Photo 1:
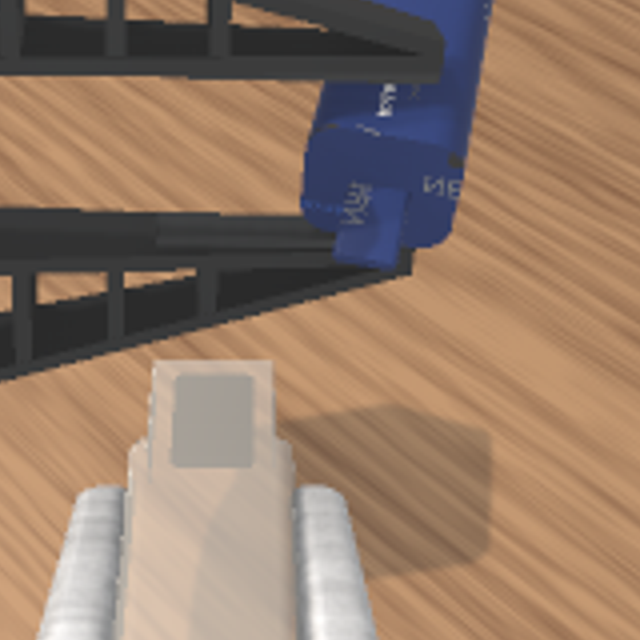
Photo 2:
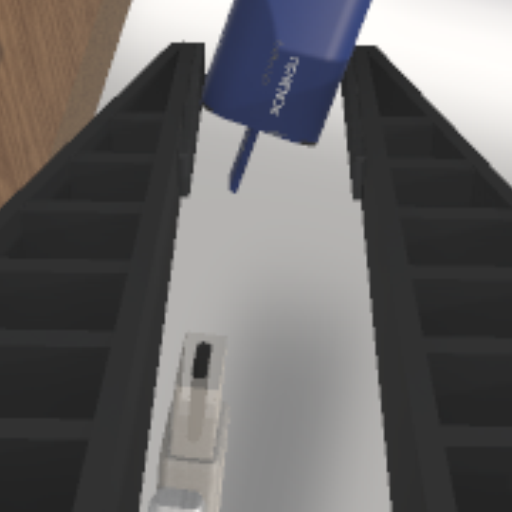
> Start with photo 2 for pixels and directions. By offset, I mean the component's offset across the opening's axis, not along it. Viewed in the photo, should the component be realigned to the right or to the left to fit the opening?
Left

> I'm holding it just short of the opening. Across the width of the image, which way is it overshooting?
To the right.

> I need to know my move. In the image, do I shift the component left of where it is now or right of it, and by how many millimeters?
Left of it, 2.3 mm

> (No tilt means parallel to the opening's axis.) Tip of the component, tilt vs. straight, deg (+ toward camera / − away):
12°

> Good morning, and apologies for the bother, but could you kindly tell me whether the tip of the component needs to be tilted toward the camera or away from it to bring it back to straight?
Away

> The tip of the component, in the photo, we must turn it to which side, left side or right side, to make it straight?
right

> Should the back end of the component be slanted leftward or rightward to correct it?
It should be slanted leftward.

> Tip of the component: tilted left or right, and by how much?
Left by 14°

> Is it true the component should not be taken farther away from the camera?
Yes

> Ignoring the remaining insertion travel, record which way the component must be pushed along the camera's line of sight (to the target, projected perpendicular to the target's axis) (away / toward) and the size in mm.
Toward, 17.1 mm

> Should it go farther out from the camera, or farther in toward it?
Farther in toward the camera, 17.1 mm.
